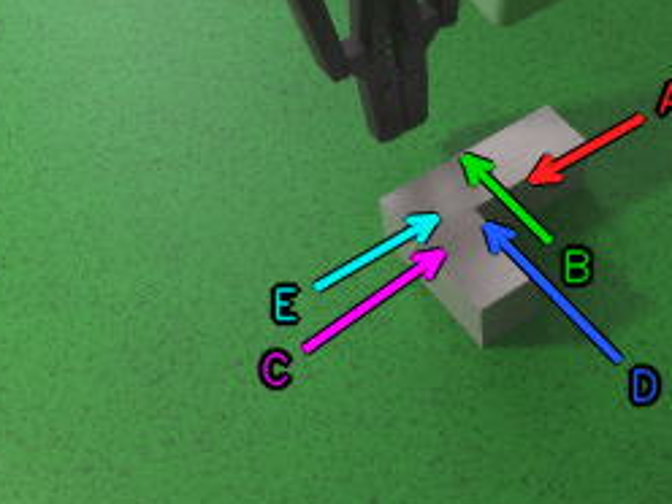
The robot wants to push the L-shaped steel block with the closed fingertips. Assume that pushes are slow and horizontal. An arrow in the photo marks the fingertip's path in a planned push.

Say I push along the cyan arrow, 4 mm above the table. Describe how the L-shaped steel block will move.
It slides, and turns clockwise by about 25° (seen from above).
